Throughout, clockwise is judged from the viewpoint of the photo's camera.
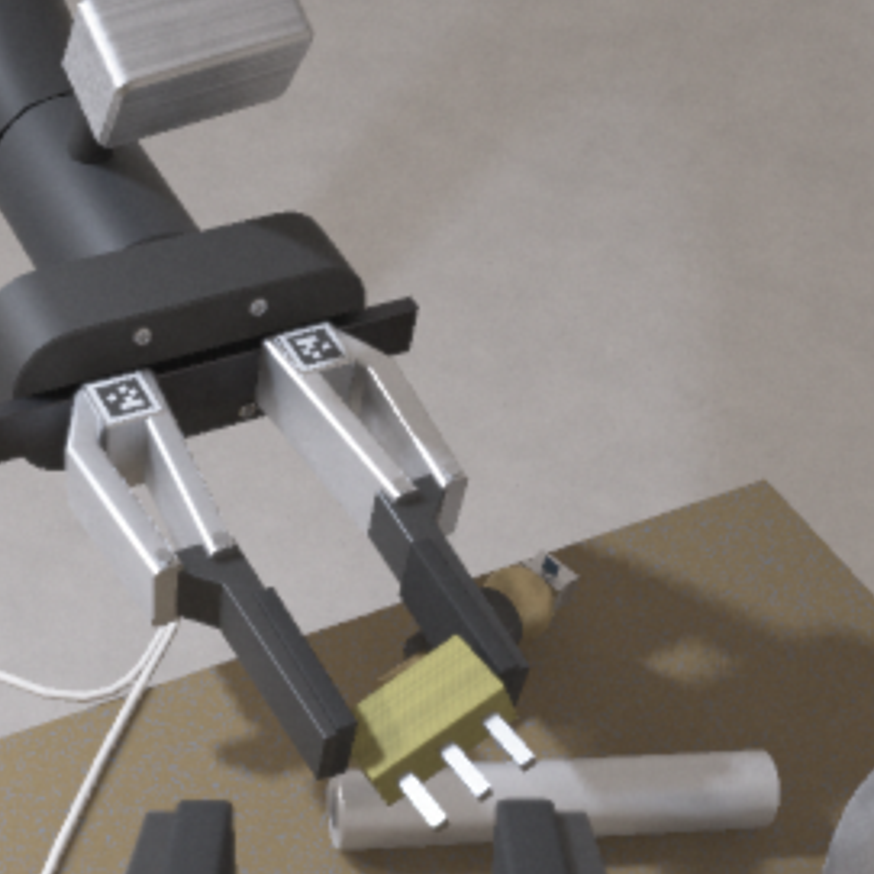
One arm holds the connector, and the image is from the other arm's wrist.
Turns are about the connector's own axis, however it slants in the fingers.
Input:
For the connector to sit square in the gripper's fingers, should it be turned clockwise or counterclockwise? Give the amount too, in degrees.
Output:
clockwise, 24°

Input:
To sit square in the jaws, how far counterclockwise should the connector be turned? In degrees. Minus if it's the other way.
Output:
-24
